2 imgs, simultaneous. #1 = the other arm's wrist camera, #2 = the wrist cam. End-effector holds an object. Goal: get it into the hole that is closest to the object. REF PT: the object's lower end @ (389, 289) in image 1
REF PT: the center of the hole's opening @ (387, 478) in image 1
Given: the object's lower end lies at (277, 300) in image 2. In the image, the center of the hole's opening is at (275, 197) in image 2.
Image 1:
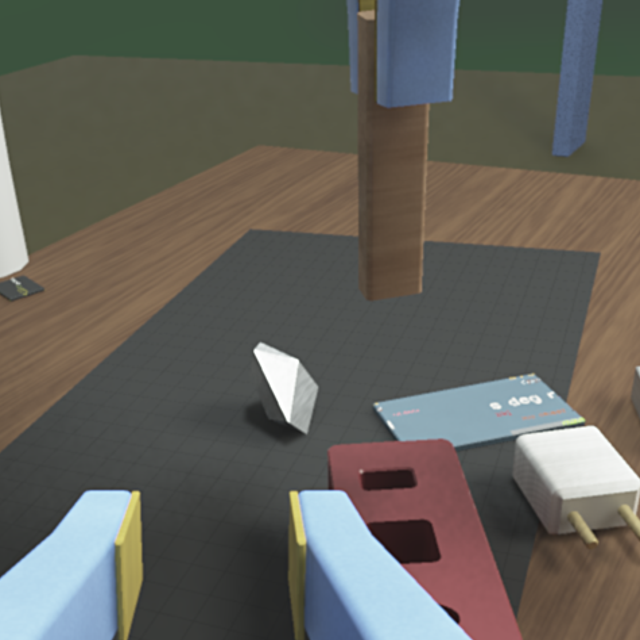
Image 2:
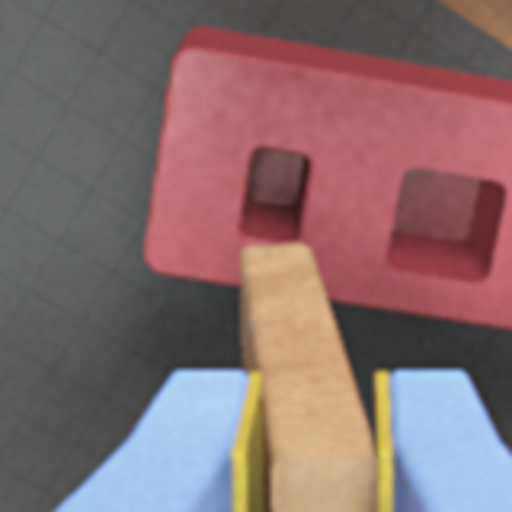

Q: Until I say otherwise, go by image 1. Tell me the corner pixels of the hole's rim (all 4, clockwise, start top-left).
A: (359, 470), (411, 467), (416, 486), (362, 489)

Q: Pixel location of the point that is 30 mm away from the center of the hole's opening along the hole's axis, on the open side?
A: (388, 403)

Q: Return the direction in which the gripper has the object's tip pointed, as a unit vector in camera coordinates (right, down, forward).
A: [0.08, 0.81, 0.58]

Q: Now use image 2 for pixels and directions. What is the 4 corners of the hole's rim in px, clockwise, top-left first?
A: (253, 147), (312, 157), (297, 246), (238, 237)

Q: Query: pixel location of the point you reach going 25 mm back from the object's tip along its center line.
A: (289, 356)

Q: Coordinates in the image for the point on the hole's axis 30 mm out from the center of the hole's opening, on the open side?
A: (275, 235)

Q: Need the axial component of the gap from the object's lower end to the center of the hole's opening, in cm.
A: 7.0

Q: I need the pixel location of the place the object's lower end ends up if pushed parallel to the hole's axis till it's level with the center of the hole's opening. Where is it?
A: (276, 197)

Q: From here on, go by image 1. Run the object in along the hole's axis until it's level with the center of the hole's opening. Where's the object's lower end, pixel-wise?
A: (387, 478)

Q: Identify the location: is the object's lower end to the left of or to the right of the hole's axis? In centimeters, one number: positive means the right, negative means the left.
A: 0.0

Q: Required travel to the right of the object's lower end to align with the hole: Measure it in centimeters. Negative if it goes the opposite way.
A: 0.0

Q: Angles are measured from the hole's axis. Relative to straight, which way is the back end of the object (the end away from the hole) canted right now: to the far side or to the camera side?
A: Camera side

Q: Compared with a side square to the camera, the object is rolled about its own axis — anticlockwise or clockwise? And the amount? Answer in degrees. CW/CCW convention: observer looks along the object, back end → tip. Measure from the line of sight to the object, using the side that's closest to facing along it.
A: 18° anticlockwise

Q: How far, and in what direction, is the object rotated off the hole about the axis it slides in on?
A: 10 degrees counterclockwise

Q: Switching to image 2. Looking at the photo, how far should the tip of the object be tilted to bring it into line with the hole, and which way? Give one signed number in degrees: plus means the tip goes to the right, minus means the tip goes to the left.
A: 4°

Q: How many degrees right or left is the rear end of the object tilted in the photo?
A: 4° right.
